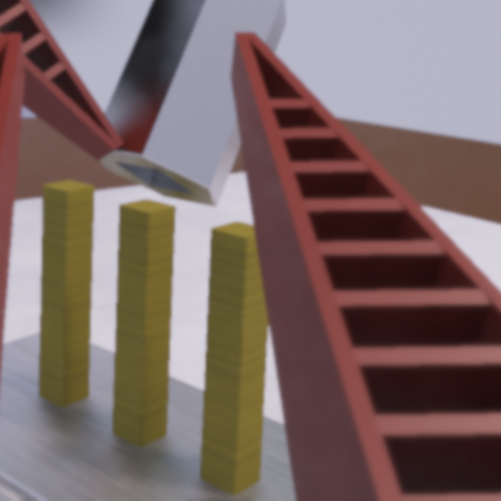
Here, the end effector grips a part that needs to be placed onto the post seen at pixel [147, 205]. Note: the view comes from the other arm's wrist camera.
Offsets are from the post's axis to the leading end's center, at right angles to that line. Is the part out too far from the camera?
No
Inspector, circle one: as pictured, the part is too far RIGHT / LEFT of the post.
Right
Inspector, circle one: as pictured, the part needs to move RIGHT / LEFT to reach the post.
Left
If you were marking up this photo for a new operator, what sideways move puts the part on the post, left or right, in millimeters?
Left, 1.4 mm
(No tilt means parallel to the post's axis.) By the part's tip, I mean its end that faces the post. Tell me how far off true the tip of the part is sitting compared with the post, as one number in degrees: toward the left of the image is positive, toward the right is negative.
19.5°
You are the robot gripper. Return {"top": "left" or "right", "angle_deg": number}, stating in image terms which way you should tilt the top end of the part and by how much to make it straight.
{"top": "left", "angle_deg": 19.5}
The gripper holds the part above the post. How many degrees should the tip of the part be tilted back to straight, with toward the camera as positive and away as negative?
-24.1°
